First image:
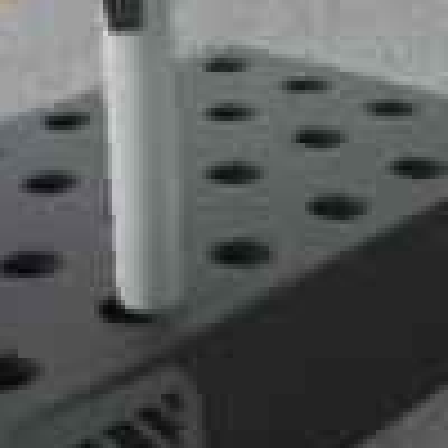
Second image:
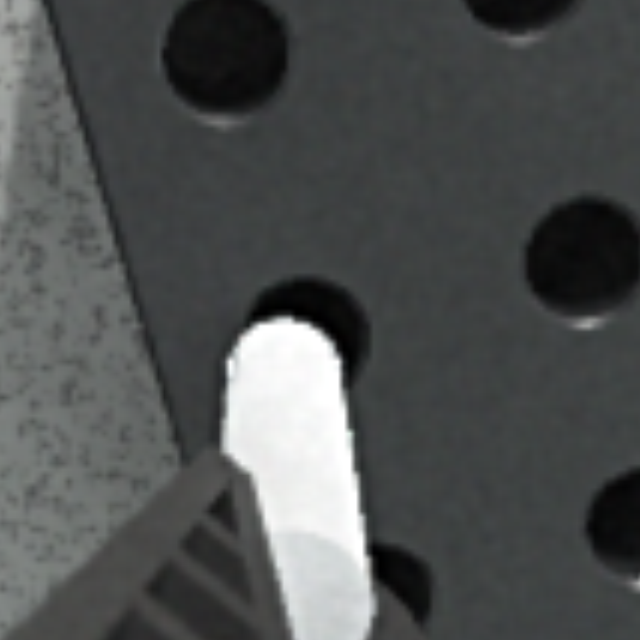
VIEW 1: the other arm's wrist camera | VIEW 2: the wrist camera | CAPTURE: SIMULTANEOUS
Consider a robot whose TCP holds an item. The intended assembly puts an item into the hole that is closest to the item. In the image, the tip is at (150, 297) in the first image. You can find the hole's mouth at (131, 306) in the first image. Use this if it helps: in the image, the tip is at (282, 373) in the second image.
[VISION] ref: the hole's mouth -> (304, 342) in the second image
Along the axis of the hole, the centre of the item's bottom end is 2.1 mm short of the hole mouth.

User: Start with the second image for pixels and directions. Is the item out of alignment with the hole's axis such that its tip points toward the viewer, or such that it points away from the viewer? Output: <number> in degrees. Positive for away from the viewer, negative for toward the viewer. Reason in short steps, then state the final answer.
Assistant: Tip at (282, 373)
50 mm back along its center line: (288, 524)
If it were straight, that would be at (333, 534)
The difference has a component of 23.5 px toward the viewer
At about 11.65 px/mm, that's 23.5 / 11.65 = 2.0 mm
Its tail end leans asin(2.0 / 50) = 2° that way, so its tip points away from the viewer
=> 2

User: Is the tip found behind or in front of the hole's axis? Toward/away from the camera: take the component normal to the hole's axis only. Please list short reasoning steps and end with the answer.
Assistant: The second image: tip at (282, 373), hole at (304, 342)
The first image: tip at (150, 297), hole at (131, 306)
Let g be the gap along the axis, d the offset away from the second image's camera, and s the offset to the right in the second image
s ≈ -3.2 mm
In the second image it looks 2.3 mm out along the axis: 0.26 g + 0.96 d + 0.03 s = 2.3
In the first image it looks 1.4 mm out along the axis: 0.89 g + 0.32 d + 0.33 s = 1.4
Solving: g = 2.1 mm, d = 1.9 mm
=> Behind
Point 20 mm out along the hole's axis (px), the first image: (124, 208)
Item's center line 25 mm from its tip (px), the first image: (144, 176)
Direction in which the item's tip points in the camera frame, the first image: [-0.01, 0.78, 0.62]
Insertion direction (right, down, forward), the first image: [0.02, 0.83, 0.56]
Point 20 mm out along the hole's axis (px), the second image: (323, 393)
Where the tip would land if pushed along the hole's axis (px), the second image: (281, 368)
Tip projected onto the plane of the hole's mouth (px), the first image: (151, 307)

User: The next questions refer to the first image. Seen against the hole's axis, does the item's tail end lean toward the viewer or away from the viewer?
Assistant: Toward
